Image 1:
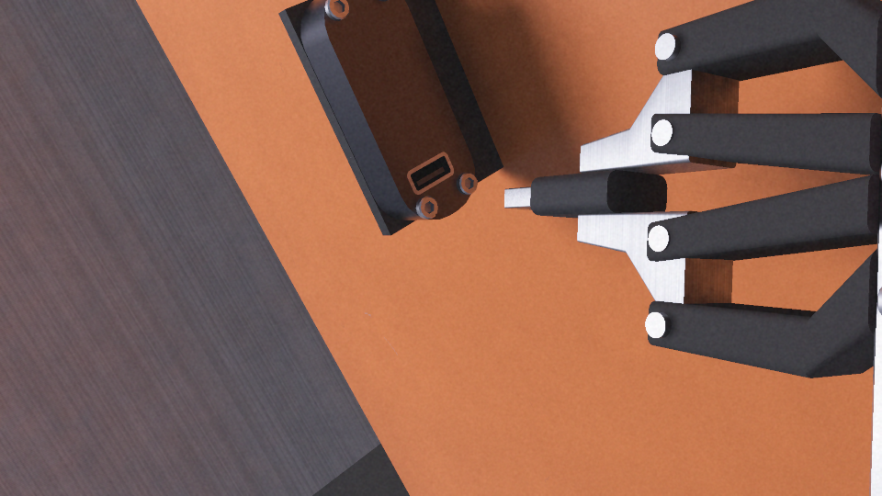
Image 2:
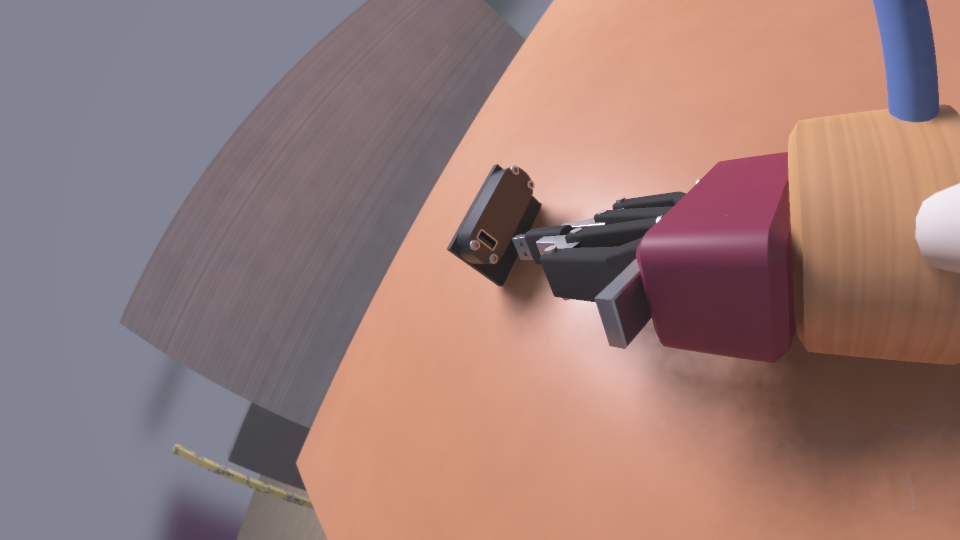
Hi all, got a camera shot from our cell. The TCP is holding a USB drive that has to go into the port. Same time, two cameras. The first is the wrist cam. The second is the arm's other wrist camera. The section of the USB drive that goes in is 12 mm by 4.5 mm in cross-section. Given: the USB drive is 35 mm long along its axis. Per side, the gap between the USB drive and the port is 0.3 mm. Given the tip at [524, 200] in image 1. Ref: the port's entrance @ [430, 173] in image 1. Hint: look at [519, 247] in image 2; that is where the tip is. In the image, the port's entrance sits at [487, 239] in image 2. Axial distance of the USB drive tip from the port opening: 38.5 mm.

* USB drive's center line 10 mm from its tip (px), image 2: [532, 246]
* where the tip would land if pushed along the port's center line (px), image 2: [477, 249]
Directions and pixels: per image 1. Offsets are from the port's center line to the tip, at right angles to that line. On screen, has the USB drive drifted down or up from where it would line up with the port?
Down
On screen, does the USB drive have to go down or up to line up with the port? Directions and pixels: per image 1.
Up
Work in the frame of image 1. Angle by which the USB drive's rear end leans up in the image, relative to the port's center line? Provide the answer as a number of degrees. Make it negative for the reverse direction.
0.0
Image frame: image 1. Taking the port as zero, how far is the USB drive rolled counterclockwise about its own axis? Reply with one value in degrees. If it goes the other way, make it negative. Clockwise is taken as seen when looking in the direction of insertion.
-30.5
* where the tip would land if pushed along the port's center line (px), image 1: [436, 205]
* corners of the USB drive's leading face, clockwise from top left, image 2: [511, 238], [517, 234], [526, 256], [520, 260]
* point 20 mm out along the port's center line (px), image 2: [507, 238]
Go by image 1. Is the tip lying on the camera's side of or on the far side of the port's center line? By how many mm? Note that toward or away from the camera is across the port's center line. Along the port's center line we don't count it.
far side, 0.9 mm
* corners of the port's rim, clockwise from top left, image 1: [409, 174], [444, 155], [451, 171], [417, 191]
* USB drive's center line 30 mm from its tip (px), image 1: [617, 194]
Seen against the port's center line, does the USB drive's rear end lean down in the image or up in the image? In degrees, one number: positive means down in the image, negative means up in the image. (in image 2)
0.0
